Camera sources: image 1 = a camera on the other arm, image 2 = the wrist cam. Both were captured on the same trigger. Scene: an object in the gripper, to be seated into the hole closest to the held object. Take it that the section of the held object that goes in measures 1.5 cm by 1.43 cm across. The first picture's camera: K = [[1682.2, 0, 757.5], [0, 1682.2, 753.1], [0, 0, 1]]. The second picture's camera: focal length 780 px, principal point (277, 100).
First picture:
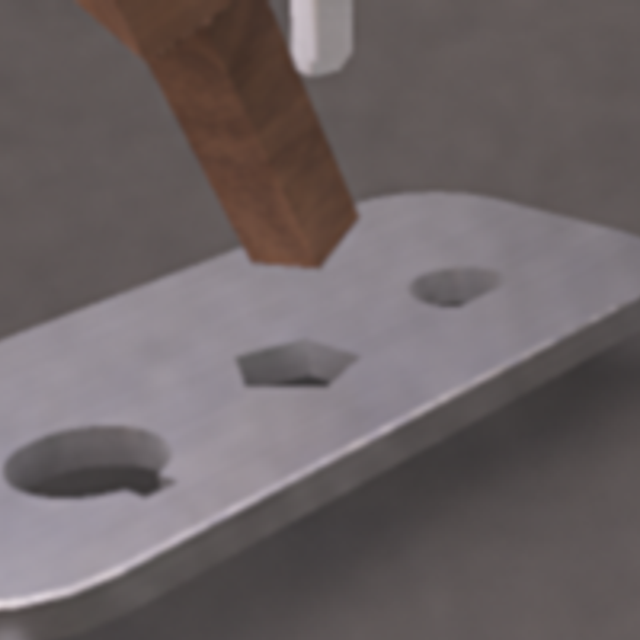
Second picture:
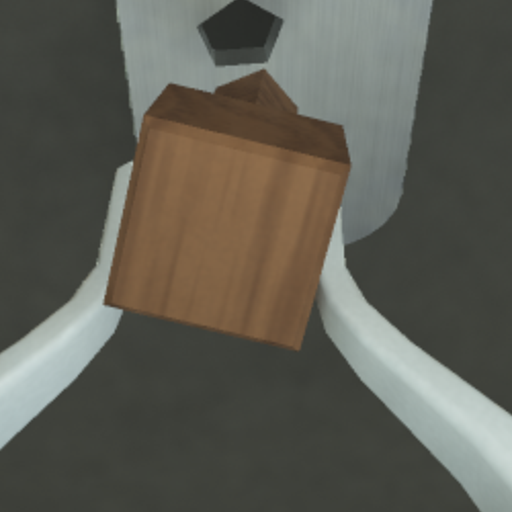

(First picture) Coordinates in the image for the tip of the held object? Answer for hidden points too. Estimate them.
(302, 232)
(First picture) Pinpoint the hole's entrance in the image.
(294, 364)
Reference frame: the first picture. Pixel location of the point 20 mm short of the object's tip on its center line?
(246, 113)
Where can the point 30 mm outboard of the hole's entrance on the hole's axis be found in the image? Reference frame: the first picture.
(260, 134)
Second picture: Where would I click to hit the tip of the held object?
(254, 109)
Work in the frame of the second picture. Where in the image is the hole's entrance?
(241, 35)
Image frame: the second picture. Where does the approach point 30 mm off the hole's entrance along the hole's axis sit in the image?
(261, 140)
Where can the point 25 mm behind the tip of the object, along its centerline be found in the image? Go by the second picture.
(245, 148)
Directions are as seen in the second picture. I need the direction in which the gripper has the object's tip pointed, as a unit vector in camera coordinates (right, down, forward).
[0.03, -0.22, 0.97]
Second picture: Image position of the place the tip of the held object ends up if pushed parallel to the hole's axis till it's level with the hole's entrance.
(244, 55)
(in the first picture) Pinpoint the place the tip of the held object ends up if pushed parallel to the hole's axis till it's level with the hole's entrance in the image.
(318, 351)
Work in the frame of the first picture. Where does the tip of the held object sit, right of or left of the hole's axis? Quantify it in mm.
3.3 mm right
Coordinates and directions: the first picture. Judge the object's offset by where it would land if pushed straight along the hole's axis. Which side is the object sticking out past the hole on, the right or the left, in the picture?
right
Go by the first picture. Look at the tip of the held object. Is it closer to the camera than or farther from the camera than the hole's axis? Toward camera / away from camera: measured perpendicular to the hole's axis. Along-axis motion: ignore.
Farther
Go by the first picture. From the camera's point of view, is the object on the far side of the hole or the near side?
The far side
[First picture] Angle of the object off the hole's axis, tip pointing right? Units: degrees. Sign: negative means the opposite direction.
13
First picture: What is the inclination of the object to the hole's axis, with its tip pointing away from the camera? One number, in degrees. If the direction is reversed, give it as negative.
26
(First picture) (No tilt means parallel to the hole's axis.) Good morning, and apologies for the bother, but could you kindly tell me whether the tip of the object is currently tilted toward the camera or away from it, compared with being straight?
Away
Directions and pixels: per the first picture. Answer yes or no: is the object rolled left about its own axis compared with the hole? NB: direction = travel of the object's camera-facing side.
Yes
